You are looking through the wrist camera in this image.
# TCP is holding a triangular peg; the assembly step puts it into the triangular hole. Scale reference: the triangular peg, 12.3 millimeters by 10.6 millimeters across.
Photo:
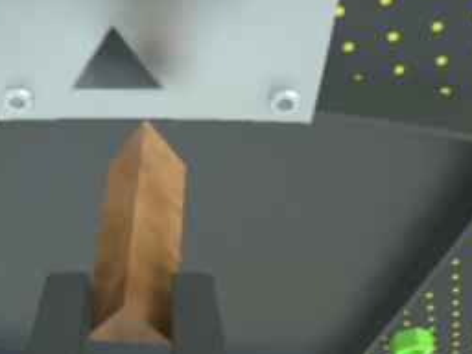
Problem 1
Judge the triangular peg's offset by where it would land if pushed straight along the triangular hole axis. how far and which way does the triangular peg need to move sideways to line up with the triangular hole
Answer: 5.9 mm left

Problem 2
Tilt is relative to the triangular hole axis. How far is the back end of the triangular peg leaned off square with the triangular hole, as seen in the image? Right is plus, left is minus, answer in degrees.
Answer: -2.6°

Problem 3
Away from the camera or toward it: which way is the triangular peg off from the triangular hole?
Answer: away

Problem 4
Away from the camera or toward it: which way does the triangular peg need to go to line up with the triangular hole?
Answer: toward

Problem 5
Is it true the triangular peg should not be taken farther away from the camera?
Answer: Yes
